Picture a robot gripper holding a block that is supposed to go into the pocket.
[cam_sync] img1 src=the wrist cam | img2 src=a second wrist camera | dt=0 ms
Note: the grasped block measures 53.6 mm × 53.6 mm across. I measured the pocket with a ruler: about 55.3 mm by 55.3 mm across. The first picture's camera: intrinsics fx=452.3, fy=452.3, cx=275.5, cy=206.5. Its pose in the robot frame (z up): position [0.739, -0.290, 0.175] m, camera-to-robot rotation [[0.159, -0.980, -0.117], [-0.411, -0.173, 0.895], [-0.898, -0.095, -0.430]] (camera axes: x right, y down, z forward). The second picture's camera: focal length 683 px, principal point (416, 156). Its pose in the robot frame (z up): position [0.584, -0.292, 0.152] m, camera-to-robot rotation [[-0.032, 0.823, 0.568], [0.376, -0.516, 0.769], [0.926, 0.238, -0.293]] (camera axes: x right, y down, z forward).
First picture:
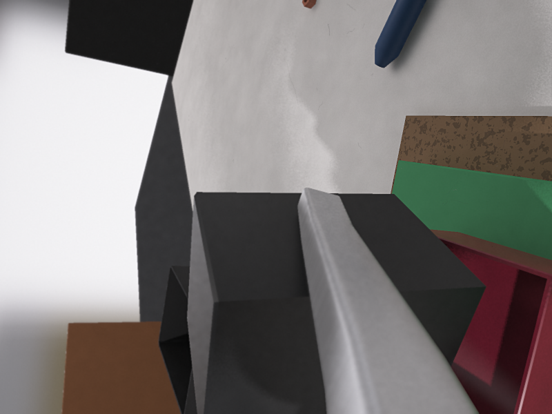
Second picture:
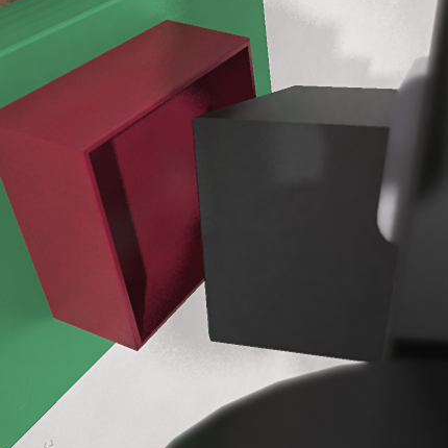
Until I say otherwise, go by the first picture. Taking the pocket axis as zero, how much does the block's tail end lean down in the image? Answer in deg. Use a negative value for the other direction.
3

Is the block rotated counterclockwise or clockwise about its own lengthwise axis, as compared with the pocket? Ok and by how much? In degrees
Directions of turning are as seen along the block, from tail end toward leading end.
Clockwise, 19 deg

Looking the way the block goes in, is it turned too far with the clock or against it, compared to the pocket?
With it

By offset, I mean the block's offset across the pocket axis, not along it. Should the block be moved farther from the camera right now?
No

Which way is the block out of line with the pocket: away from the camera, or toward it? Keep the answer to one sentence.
It is out of line away from the camera.

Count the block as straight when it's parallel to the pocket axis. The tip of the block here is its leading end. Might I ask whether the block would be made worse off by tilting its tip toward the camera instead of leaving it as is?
Yes

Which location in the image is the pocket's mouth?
(449, 331)

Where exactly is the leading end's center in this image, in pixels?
(412, 298)

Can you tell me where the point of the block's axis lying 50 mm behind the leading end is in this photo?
(272, 307)

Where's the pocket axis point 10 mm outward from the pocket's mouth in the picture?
(427, 331)

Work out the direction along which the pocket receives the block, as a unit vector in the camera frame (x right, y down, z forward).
[0.90, 0.09, 0.43]

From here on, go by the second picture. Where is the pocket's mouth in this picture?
(196, 189)

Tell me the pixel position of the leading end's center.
(253, 199)

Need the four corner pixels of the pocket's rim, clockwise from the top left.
(88, 153), (248, 45), (266, 212), (141, 343)

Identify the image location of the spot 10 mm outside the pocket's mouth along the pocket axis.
(230, 199)

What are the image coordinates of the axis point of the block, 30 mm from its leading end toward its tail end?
(361, 208)

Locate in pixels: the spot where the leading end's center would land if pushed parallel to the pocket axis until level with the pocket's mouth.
(224, 190)

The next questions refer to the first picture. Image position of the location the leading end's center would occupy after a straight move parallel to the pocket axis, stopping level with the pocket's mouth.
(432, 298)

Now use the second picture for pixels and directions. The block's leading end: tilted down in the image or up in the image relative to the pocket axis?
Down

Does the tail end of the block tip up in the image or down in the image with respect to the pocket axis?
Up
